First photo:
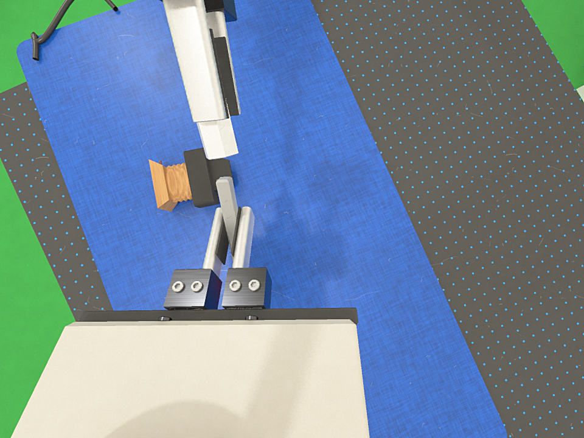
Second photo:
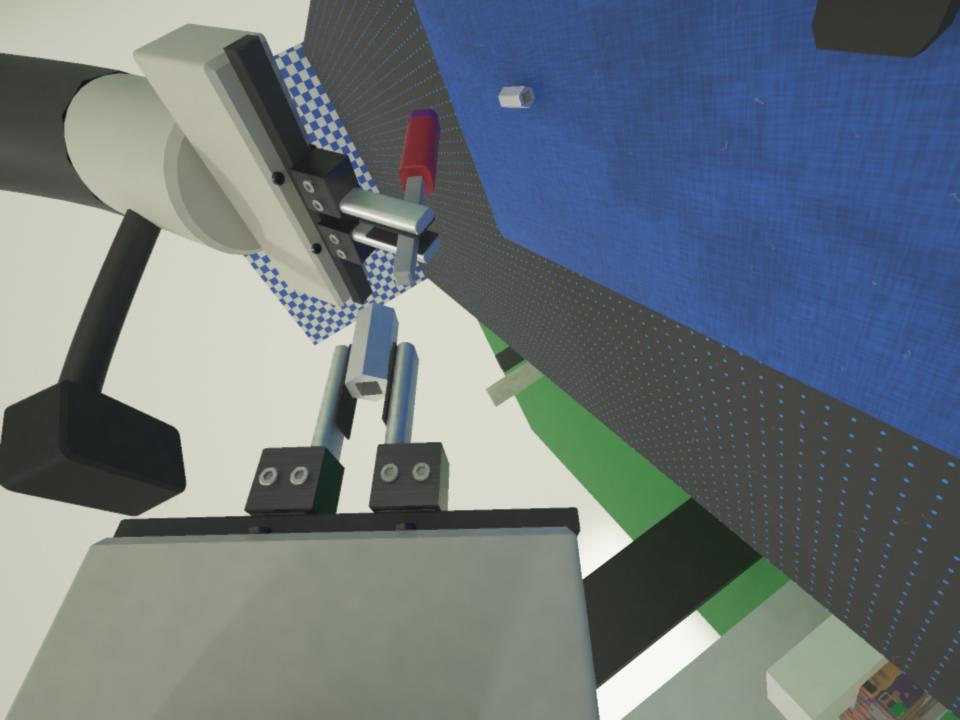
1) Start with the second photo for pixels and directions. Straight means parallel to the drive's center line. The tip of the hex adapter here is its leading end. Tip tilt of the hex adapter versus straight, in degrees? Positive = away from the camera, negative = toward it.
+6.0°

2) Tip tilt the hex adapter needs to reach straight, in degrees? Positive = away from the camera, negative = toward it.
-6.0°

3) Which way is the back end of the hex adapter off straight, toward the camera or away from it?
Toward the camera, by 6.0°.

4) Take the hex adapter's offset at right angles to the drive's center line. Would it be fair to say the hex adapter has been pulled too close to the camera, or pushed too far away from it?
pushed

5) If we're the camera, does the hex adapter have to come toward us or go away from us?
toward us

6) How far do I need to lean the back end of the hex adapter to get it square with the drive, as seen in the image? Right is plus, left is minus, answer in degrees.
-1.6°

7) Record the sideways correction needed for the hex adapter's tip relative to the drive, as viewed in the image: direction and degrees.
Right, 1.6°

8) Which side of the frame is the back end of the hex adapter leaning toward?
Right

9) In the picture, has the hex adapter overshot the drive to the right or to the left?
It has overshot to the left.

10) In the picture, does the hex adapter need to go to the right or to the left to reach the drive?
It needs to go to the right.
